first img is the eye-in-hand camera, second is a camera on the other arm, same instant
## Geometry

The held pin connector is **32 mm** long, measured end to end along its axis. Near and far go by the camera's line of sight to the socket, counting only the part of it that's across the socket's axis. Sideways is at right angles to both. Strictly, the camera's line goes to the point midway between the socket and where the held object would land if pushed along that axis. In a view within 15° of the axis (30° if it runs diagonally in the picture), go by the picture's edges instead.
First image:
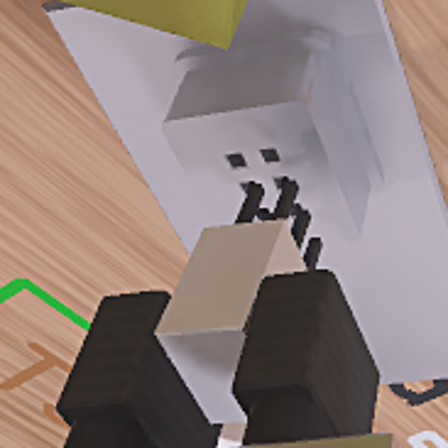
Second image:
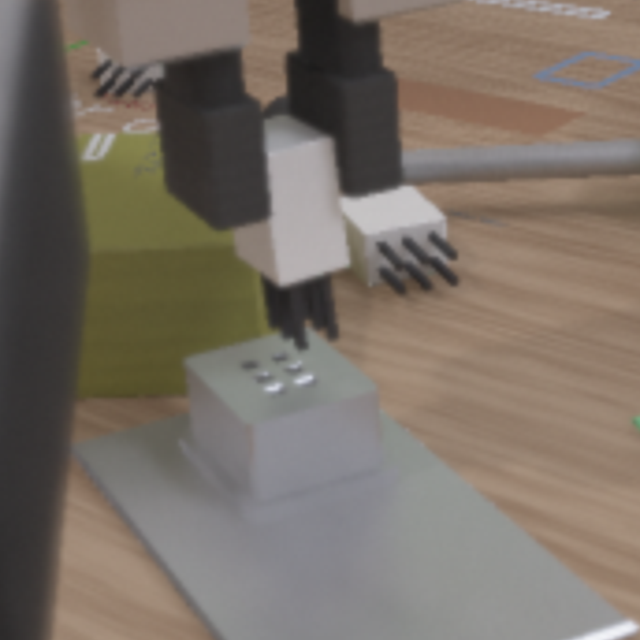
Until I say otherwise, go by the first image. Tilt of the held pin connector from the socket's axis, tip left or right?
Right
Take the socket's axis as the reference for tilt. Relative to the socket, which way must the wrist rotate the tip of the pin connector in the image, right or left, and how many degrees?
Left, 3.6 degrees
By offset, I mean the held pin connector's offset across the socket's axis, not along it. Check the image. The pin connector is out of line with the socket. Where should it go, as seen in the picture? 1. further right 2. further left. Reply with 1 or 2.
2
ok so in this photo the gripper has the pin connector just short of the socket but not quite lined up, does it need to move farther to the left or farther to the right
farther to the left
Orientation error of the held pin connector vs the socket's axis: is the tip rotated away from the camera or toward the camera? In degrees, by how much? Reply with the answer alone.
Away, 1.3°
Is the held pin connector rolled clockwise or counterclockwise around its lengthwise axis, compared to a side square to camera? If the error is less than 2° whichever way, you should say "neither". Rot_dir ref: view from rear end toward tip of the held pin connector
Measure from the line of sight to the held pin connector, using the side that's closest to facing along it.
Counterclockwise
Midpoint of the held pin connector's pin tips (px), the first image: (287, 215)
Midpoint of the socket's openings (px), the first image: (265, 187)
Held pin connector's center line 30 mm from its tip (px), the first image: (229, 370)
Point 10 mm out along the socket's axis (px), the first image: (252, 232)
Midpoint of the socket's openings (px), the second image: (279, 373)
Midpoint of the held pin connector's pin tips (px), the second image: (303, 333)
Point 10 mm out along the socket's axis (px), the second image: (273, 313)
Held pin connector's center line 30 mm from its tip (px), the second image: (274, 144)
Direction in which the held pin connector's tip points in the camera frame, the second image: [0.14, 0.92, 0.36]
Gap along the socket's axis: 6.0 mm
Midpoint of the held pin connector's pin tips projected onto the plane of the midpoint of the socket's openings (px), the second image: (306, 369)
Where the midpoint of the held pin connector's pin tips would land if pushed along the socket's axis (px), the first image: (295, 188)
